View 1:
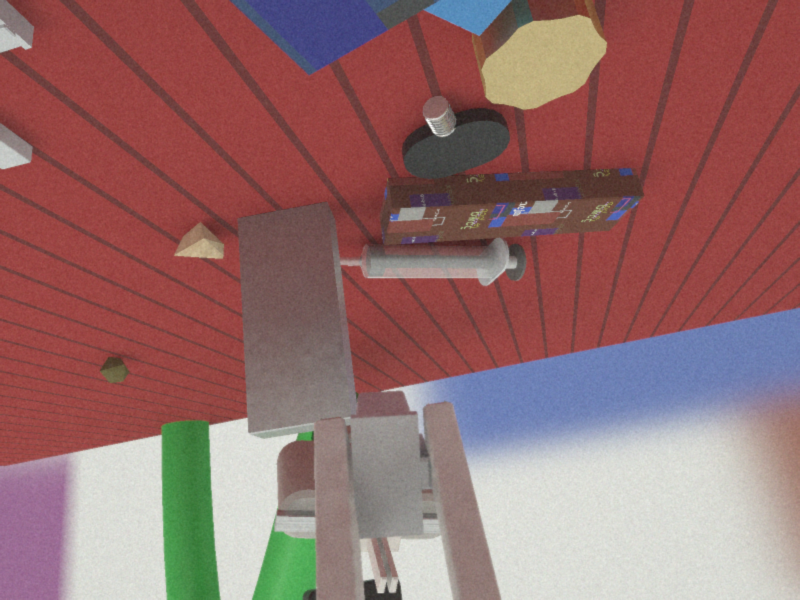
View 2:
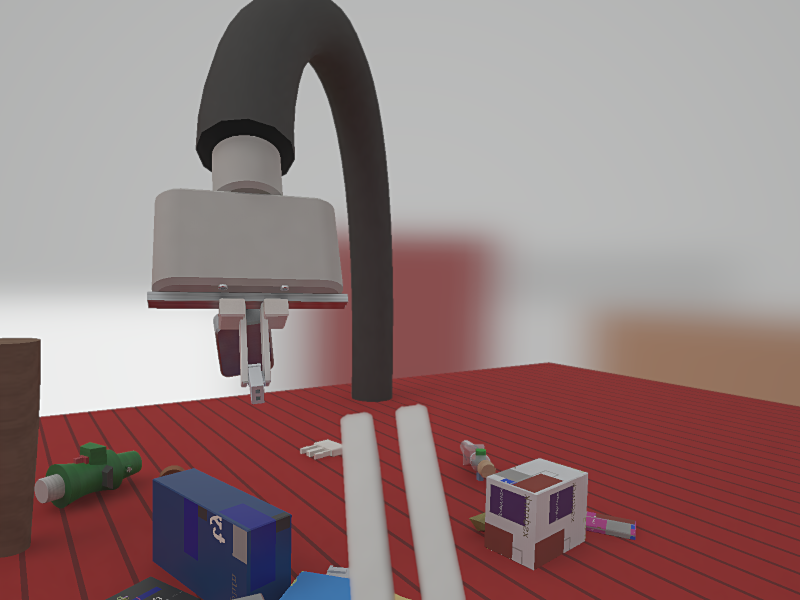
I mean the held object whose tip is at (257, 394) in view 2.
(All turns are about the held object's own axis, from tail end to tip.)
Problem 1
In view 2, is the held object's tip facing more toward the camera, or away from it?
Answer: Toward
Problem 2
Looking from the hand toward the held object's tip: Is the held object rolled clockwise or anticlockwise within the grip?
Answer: Clockwise
